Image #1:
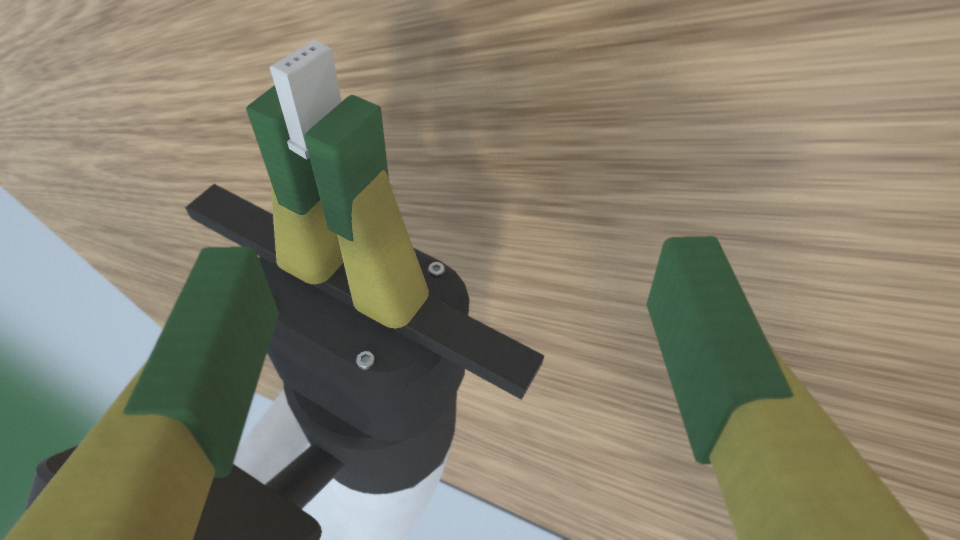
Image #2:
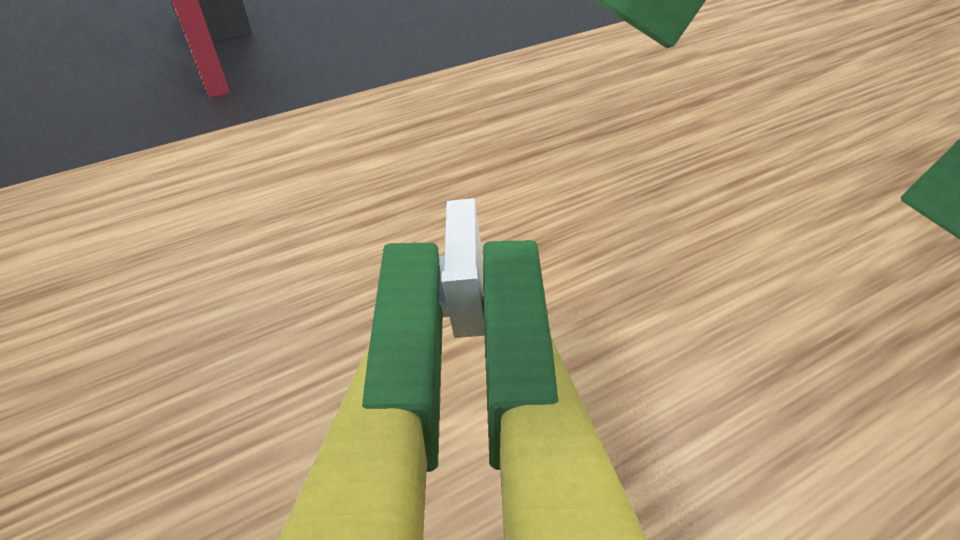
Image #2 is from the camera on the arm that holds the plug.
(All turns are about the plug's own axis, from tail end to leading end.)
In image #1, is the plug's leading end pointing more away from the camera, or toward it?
Toward
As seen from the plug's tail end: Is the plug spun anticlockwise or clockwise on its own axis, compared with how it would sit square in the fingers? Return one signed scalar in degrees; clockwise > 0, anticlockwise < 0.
-6
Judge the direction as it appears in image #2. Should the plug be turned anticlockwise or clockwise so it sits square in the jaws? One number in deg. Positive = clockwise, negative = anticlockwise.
6
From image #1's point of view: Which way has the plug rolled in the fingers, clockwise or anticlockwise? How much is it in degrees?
Clockwise, 6 deg
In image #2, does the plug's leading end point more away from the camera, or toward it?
Away
